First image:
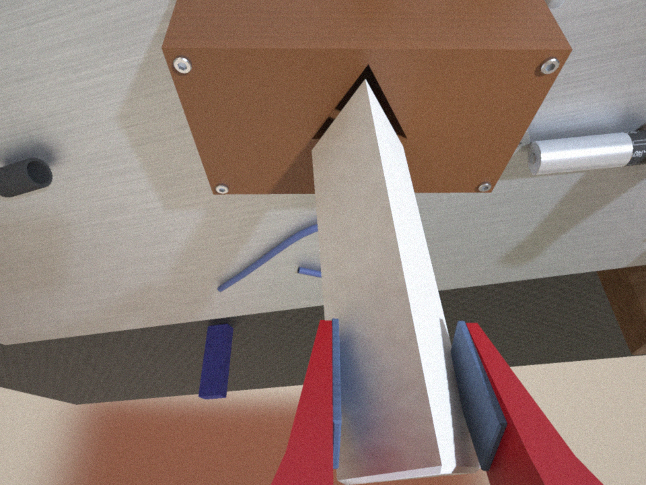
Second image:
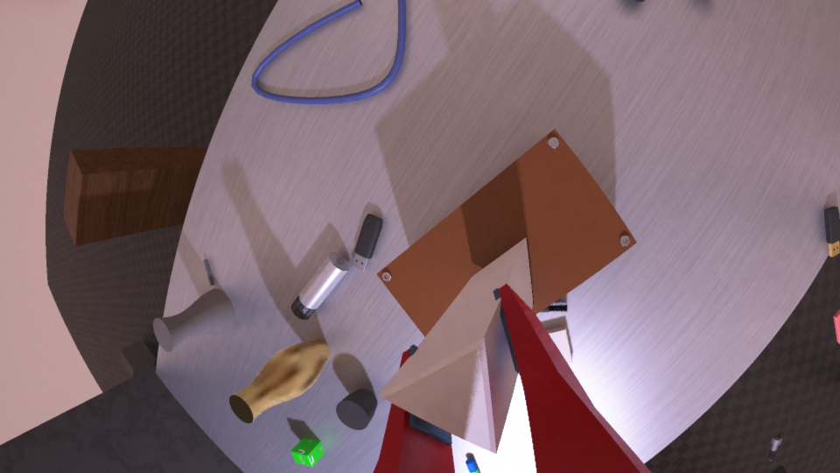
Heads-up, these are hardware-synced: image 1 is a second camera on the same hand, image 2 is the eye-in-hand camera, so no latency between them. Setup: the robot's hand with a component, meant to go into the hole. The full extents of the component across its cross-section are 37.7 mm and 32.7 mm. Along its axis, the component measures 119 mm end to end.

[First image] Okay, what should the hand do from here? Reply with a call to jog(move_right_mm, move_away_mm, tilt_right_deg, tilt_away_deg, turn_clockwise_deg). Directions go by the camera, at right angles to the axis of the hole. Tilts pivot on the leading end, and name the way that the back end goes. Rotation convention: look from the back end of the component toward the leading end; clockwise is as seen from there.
jog(1.4, -0.8, -3, 0, 0)
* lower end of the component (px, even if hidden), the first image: [359, 125]
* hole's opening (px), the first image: [362, 117]
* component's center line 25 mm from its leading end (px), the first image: [367, 174]
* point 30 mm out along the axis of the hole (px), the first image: [368, 175]
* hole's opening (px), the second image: [510, 273]
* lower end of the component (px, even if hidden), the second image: [510, 272]
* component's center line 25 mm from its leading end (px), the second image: [504, 287]
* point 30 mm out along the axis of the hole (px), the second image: [505, 289]
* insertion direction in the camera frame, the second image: [0.34, -0.19, 0.92]
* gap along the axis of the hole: 3.8 mm
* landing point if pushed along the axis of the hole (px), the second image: [511, 270]
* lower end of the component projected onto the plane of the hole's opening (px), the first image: [358, 119]
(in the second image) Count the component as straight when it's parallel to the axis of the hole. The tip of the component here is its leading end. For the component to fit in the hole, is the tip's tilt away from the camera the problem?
No
